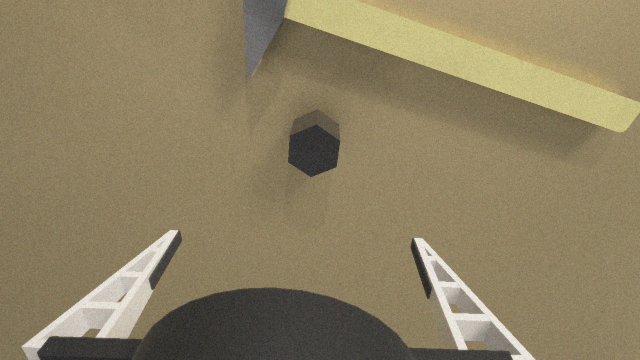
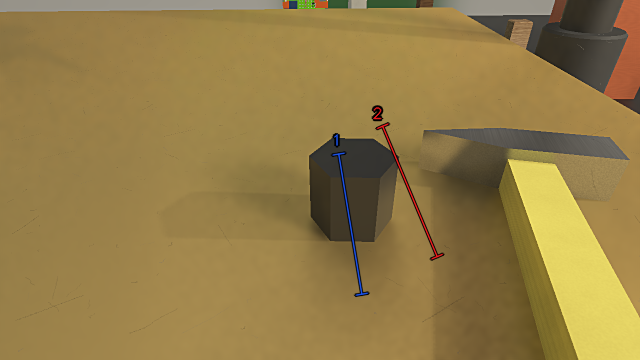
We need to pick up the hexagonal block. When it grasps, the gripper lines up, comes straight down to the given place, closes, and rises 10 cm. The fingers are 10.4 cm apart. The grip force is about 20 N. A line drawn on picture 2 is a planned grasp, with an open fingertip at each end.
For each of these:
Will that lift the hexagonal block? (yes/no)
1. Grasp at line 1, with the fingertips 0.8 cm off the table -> yes
